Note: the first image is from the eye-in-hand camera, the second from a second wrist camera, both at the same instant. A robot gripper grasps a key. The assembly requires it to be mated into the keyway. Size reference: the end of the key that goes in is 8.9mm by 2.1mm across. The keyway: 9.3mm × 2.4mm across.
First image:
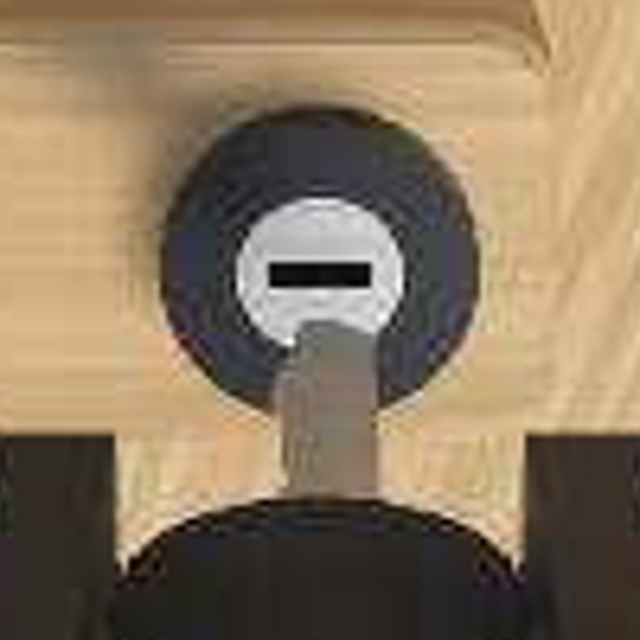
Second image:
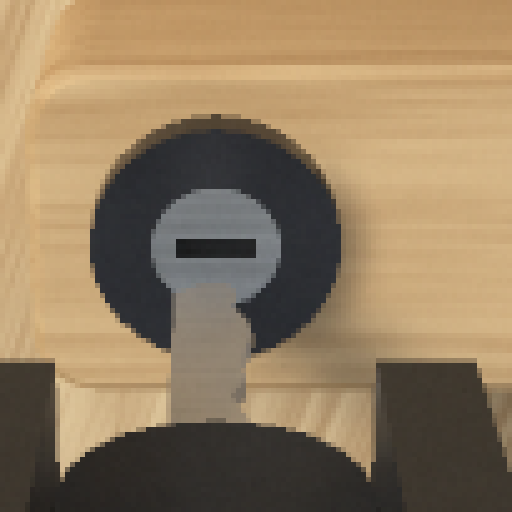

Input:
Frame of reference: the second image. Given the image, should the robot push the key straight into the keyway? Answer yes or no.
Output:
Yes. It's lined up and straight, so push it straight in.
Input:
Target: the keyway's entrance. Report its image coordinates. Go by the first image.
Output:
(319, 276)
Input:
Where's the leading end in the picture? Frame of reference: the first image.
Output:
(319, 331)
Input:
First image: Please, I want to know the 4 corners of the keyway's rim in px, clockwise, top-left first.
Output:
(268, 263), (371, 263), (371, 288), (268, 288)
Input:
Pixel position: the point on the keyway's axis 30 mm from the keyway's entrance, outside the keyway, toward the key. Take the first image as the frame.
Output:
(319, 427)
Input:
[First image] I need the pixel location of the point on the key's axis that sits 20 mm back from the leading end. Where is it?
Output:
(319, 439)
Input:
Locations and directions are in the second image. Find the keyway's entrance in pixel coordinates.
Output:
(215, 247)
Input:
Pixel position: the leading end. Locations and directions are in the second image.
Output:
(215, 291)
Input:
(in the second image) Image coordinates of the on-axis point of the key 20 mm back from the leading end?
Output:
(215, 376)
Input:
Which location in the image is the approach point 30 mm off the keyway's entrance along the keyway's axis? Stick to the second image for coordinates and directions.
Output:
(215, 366)
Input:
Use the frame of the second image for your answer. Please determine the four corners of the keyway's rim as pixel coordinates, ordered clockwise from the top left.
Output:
(175, 238), (256, 238), (256, 257), (175, 257)
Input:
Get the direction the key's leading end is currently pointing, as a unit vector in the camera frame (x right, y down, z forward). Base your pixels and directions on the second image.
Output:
[0.00, -0.33, 0.95]
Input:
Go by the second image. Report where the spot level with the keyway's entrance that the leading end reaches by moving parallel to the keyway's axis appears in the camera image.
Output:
(215, 247)
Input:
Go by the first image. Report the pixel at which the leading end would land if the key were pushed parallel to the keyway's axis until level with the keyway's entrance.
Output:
(319, 276)
